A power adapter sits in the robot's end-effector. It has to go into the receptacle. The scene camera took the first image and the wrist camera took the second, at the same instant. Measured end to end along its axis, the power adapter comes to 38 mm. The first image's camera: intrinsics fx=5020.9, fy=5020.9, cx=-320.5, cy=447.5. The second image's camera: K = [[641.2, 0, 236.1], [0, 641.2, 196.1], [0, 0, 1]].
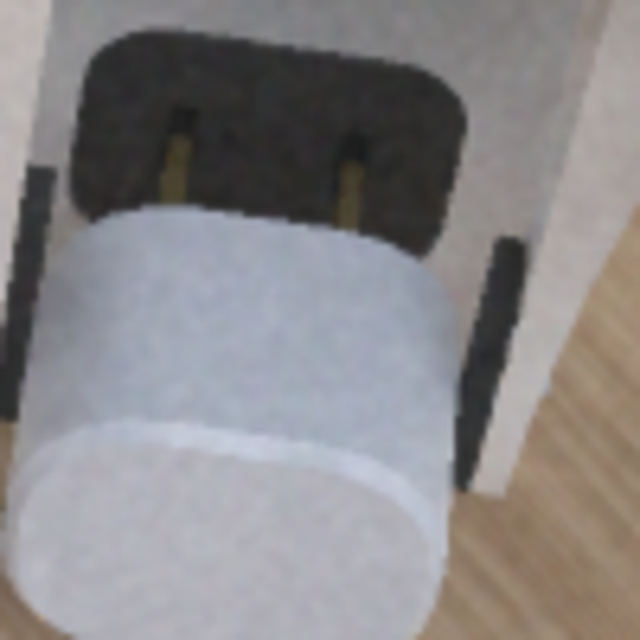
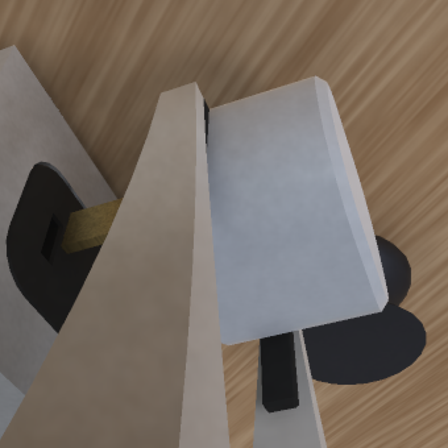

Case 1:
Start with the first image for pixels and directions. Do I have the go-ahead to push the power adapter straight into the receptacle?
Yes. It's lined up and straight, so guide it straight in.
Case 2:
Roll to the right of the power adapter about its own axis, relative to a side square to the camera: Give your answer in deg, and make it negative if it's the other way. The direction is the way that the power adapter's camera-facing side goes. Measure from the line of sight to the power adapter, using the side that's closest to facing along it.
4
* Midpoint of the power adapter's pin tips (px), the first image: [261, 177]
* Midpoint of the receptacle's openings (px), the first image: [264, 156]
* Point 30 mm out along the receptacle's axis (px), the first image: [234, 454]
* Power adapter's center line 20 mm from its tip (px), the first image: [240, 374]
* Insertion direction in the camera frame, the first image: [0.15, -0.73, 0.66]
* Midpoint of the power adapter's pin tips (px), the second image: [89, 264]
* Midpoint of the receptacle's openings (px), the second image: [76, 268]
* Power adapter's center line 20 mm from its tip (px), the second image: [224, 228]
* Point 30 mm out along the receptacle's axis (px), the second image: [281, 213]
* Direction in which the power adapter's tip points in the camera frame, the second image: [-0.94, 0.26, 0.23]
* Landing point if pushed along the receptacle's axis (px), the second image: [76, 267]
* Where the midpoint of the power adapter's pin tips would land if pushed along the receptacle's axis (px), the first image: [263, 158]
